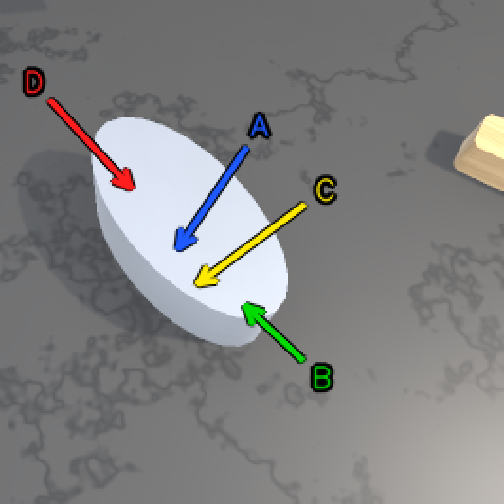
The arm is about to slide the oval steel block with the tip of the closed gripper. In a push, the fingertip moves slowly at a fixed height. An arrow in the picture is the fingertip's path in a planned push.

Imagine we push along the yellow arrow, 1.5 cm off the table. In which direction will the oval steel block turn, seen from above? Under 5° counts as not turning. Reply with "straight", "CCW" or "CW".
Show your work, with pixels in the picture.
The push goes from (303, 205) to (198, 283).
In the picture, it goes mostly left.
The center of mass is at (180, 231). Projected to the push's height, it's at (179, 236).
The push's line passes below the center of mass.
Pushing left, below the center of mass, turns it clockwise.
Answer: CW
